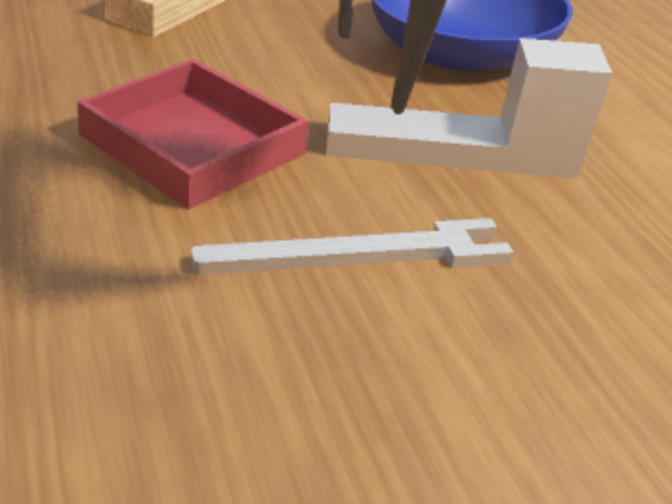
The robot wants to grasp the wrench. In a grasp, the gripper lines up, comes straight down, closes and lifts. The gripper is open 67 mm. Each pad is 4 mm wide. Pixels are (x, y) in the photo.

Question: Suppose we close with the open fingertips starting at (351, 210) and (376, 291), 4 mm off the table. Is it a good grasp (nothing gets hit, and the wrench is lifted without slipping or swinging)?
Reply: Yes
